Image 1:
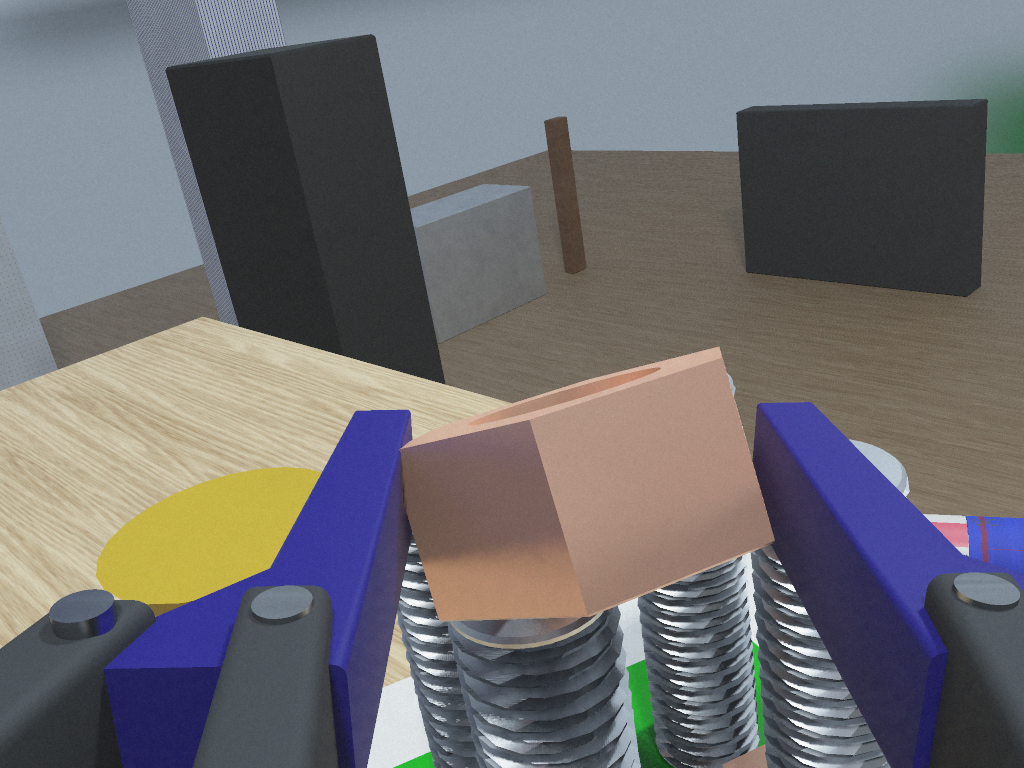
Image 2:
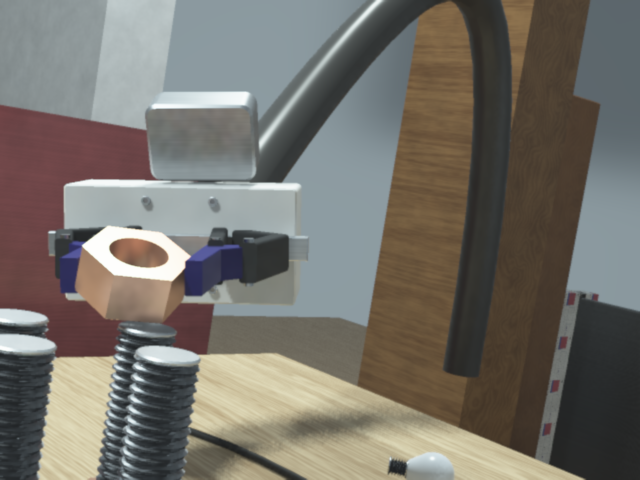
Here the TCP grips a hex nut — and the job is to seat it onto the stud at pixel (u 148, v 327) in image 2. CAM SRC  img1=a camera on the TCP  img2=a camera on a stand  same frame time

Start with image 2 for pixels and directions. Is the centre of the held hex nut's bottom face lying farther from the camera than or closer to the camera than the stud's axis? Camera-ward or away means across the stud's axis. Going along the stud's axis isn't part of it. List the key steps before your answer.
Image 2: lower end at (129, 295), stud at (148, 327)
Image 1: lower end at (611, 557), stud at (527, 585)
Let g be the gap along the axis, d the offset away from image 2's camera, and s the offset to the right in image 2
s ≈ -9.0 mm
In image 2 it looks 11.8 mm out along the axis: 0.98 g + 0.19 d = 11.8
In image 1 it looks 1.5 mm out along the axis: 0.82 g - 0.56 d - 0.07 s = 1.5
Solving: g = 9.6 mm, d = 12.5 mm
Answer: Farther
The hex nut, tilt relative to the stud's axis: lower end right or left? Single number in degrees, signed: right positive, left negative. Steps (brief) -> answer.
Lower end at (129, 295)
20 mm back along its center line: (138, 253)
If it were straight, that would be at (136, 247)
The difference has a component of 3.2 px right
At about 2.52 px/mm, that's 3.2 / 2.52 = 1.3 mm
Its rear end leans asin(1.3 / 20) = 4° that way, so its lower end points left
Answer: -4
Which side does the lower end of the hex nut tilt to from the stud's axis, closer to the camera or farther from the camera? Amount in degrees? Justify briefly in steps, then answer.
If it were straight, the hex nut would be seen about 81° from end-on
It's seen about 59° from end-on
Its rear end leans 81 - 59 = 22° closer to the camera, so its lower end points farther from the camera
Answer: Farther, 22 degrees
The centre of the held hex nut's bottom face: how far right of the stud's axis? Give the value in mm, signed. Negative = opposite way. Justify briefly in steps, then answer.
Lower end at (129, 295), stud at (148, 327)
Gap along the axis ≈ 9.5 mm
Pushed straight on, it lands at (126, 318)
Its miss has a component of 22.7 px left
Scale that way ≈ 2.52 px/mm
Offset = 22.7 / 2.52 = 9.0 mm
Answer: -9.0
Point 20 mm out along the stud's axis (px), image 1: (504, 455)
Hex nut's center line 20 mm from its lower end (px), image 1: (564, 399)
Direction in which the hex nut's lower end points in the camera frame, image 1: [0.29, 0.96, 0.03]
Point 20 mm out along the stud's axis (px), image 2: (155, 277)
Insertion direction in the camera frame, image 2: [-0.16, 0.98, 0.08]
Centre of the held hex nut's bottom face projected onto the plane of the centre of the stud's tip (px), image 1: (619, 621)
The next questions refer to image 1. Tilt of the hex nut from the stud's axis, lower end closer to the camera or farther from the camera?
Closer
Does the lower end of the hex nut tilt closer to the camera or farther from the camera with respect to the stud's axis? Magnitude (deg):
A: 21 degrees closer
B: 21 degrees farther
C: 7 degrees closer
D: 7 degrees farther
A
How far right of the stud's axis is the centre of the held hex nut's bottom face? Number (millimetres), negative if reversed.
11.1
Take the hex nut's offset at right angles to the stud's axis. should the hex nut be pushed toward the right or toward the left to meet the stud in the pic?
toward the left
